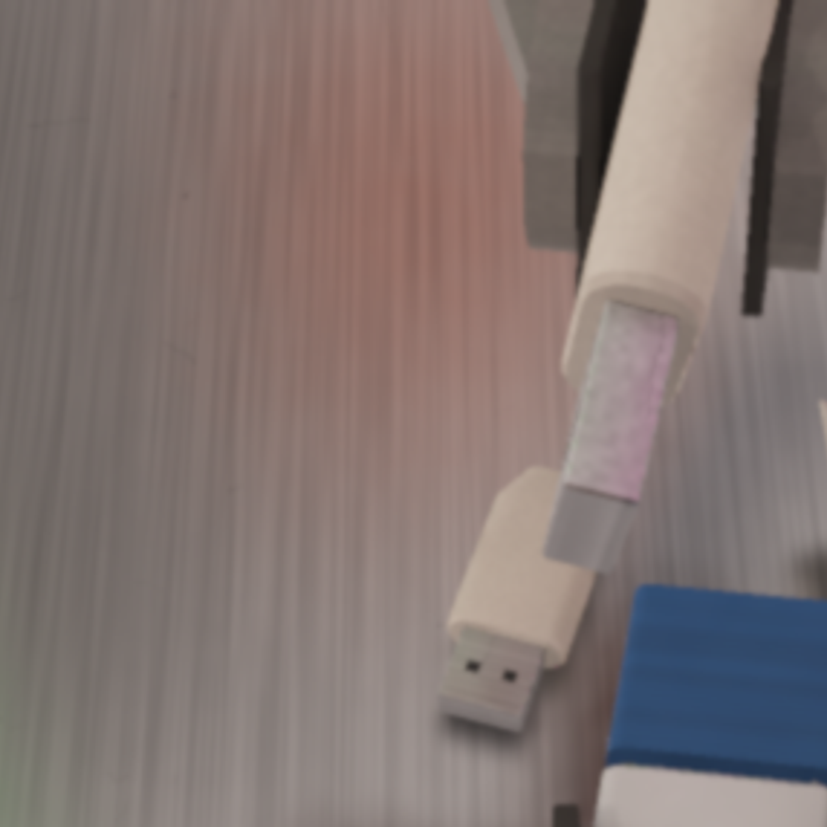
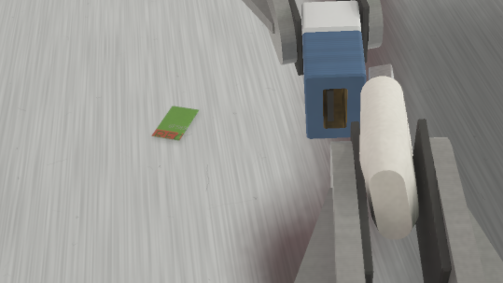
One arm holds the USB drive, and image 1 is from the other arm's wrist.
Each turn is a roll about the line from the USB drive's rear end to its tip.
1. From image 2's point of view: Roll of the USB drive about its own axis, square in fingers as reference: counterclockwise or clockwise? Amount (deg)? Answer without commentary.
counterclockwise, 10 degrees

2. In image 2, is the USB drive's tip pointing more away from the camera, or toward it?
away

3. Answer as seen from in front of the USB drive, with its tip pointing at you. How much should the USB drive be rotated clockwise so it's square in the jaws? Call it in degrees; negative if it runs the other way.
-10

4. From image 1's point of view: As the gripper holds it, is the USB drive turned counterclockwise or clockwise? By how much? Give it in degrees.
clockwise, 10 degrees
